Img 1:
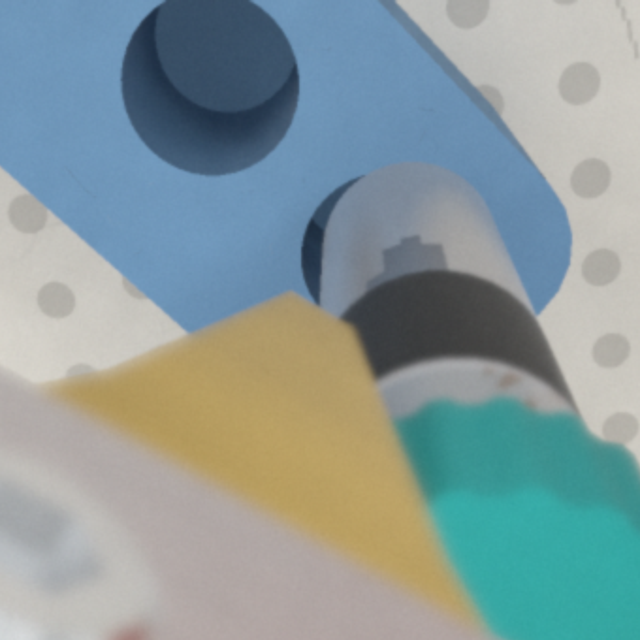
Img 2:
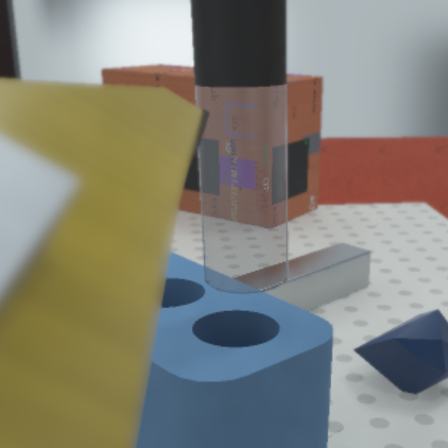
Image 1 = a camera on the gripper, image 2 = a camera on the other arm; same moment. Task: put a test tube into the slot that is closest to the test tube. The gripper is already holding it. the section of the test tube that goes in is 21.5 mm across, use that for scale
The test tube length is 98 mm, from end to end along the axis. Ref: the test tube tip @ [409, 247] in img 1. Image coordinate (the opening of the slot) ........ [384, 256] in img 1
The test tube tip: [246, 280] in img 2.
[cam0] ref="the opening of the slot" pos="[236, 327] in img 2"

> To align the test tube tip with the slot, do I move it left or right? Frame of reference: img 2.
left
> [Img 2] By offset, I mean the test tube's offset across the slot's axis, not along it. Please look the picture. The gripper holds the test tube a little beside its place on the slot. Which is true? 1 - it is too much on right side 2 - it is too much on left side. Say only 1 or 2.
1
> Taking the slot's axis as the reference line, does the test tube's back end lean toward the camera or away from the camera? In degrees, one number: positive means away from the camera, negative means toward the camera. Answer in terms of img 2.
+1.7
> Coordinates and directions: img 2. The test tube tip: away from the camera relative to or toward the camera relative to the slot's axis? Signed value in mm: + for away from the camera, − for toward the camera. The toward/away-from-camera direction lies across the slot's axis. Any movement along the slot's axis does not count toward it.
+4.2
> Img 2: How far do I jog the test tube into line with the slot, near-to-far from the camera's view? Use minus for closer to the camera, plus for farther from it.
-4.2 mm
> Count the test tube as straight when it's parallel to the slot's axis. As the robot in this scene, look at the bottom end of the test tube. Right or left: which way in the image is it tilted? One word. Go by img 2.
right
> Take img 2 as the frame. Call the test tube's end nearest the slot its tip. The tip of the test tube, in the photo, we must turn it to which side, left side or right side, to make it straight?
left
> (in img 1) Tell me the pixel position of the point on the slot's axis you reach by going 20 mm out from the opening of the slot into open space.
[394, 304]
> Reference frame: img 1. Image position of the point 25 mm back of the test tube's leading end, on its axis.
[419, 308]
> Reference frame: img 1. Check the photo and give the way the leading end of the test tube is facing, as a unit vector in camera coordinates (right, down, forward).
[0.04, -0.45, 0.89]
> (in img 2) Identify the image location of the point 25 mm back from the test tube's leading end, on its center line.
[243, 184]
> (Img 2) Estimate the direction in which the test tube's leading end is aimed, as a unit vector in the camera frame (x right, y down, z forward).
[0.01, 0.94, 0.35]
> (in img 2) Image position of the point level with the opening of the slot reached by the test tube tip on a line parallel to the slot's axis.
[246, 320]
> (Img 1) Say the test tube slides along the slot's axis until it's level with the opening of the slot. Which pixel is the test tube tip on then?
[402, 223]
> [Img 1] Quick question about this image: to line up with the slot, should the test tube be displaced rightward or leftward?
It should be displaced leftward.
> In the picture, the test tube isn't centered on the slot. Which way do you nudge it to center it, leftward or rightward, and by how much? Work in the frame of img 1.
Leftward, 3.3 mm
